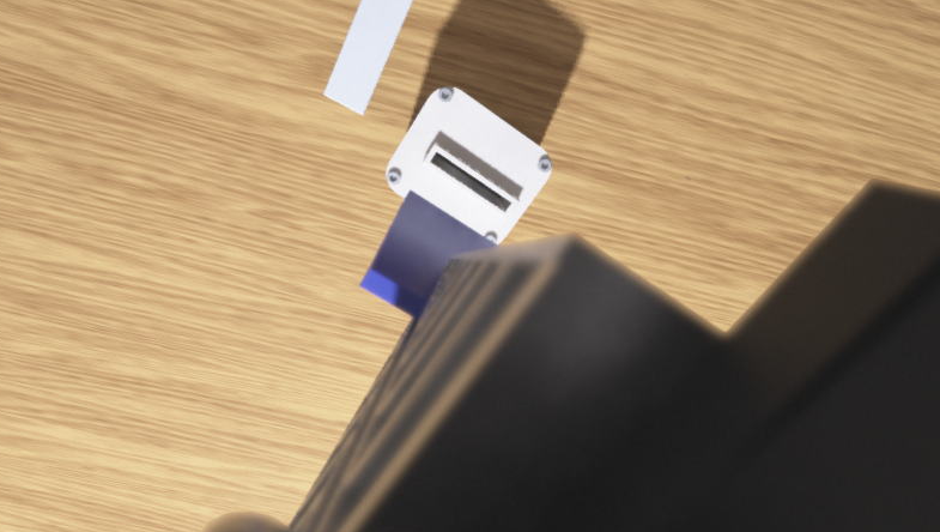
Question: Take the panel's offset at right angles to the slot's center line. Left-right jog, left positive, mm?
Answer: -7.7 mm
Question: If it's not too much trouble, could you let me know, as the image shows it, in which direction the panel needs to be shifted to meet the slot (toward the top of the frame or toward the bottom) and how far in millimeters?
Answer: Toward the top of the frame, 8.2 mm
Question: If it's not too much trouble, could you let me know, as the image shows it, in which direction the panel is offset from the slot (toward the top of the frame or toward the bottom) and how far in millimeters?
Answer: Toward the bottom of the frame, 8.2 mm
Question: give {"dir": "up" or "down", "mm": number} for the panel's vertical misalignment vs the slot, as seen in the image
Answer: {"dir": "down", "mm": 8.2}
